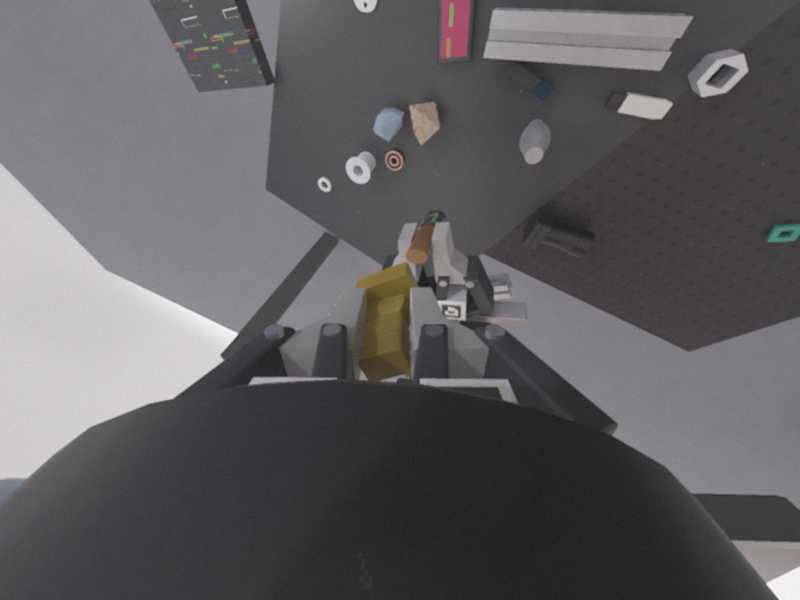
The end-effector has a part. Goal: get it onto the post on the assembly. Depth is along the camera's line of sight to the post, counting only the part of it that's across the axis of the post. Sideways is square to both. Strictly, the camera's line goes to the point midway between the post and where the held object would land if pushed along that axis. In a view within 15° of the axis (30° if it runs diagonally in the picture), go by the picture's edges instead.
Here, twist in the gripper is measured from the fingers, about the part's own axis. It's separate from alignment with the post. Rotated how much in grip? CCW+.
+21.3°

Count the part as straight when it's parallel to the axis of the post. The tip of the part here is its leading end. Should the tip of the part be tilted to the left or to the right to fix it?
The tip should be tilted to the right.

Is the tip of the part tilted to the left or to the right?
The tip is tilted to the left.

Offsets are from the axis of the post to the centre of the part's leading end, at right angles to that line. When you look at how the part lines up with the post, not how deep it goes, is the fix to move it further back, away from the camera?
No

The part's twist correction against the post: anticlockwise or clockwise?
The twist correction is clockwise.

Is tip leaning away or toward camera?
away

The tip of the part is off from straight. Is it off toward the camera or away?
away

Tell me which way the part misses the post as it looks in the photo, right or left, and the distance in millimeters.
Left, 3.3 millimeters

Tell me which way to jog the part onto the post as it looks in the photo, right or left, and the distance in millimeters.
Right, 3.3 millimeters
